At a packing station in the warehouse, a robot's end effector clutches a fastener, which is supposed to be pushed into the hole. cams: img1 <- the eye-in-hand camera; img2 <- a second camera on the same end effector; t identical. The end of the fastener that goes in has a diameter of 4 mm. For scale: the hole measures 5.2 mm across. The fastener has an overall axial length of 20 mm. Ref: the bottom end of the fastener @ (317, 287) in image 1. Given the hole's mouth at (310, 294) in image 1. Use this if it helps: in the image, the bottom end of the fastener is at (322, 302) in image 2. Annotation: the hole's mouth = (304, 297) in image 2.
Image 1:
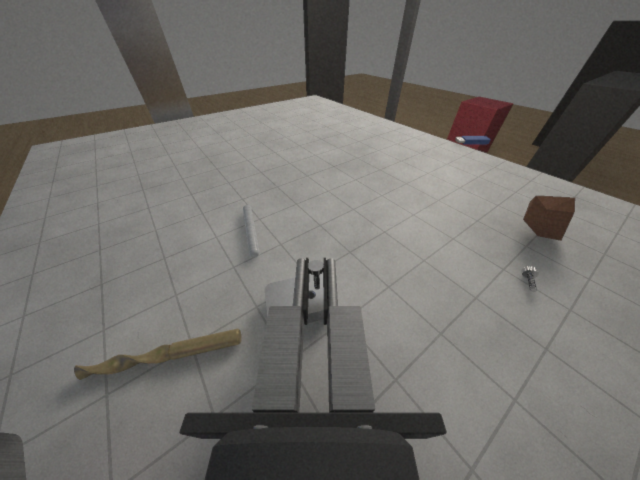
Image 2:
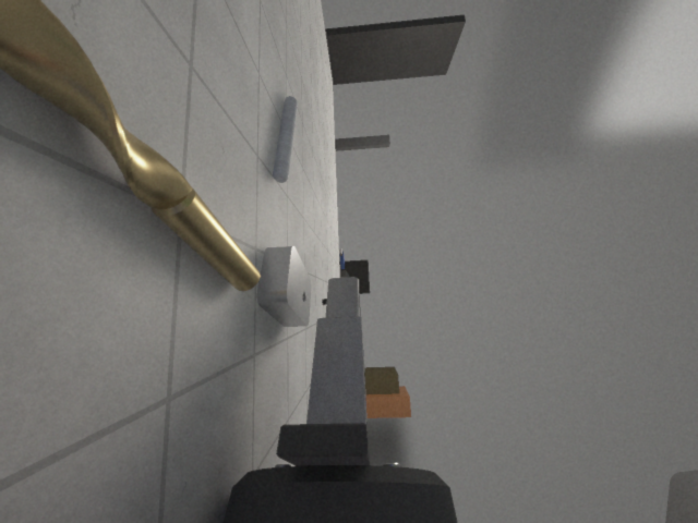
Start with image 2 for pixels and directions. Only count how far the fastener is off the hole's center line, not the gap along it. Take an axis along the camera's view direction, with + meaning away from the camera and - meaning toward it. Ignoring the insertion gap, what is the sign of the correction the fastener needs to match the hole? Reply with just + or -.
-
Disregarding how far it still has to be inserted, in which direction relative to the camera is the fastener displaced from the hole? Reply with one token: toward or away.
away
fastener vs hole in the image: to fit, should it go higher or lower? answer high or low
high
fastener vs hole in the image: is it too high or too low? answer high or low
low
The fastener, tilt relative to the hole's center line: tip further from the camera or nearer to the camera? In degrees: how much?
Can't tell exactly from this view: somewhere between 16° nearer and 20° further. A closer look or another angle would help.
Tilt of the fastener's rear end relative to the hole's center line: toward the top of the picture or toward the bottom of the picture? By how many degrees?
Can't tell exactly from this view: somewhere between 13° up and 23° down. A closer look or another angle would help.
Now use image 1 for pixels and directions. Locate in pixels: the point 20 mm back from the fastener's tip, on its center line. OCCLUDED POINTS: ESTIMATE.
(315, 265)
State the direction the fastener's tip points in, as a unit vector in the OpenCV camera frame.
[0.04, 0.79, 0.62]
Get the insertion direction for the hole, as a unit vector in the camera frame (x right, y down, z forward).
[0.00, 0.71, 0.71]
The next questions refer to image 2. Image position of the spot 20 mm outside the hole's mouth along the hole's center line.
(340, 296)
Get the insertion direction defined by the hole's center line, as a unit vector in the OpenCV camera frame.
[-1.00, 0.05, 0.05]
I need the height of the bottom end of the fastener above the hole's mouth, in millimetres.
9.4 mm
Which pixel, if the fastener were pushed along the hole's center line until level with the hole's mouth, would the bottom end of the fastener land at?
(305, 303)
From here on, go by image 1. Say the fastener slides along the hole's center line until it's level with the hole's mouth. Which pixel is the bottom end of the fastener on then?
(317, 295)
